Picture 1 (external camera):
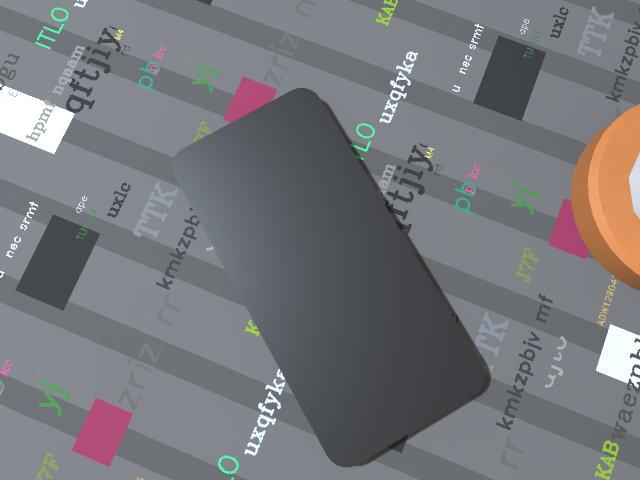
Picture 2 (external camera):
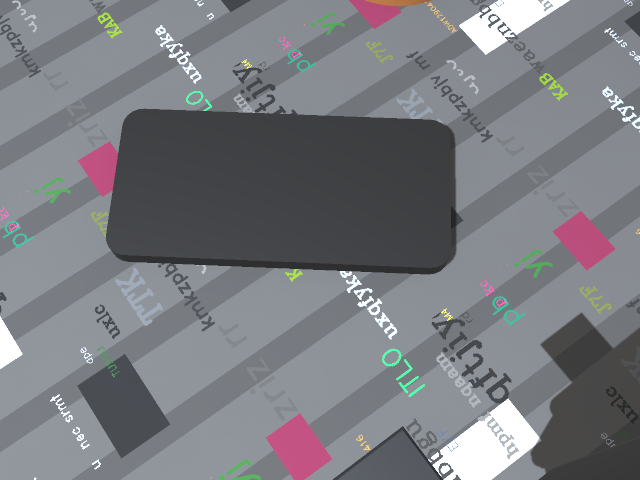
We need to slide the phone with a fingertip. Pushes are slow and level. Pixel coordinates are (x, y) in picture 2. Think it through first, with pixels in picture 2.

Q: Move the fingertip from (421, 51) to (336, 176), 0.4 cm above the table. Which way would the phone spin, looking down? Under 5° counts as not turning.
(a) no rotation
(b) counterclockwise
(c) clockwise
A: Center of mass: (282, 189)
Looking along the push, its line passes 1.9 cm left of the center of mass.
Pushing on the left turns it clockwise.
Answer: c
